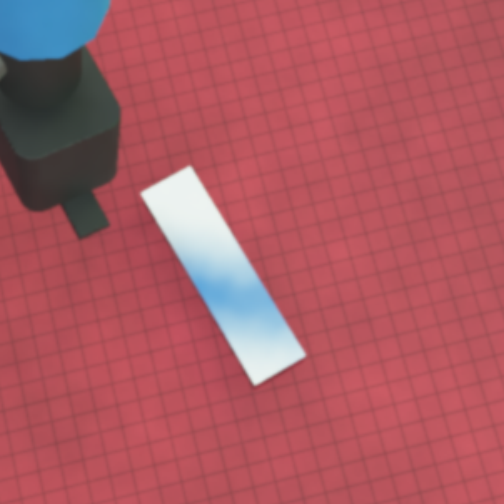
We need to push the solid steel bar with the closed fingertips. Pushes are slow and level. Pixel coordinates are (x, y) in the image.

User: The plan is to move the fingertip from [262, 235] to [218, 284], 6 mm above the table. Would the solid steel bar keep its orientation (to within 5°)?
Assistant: Yes.
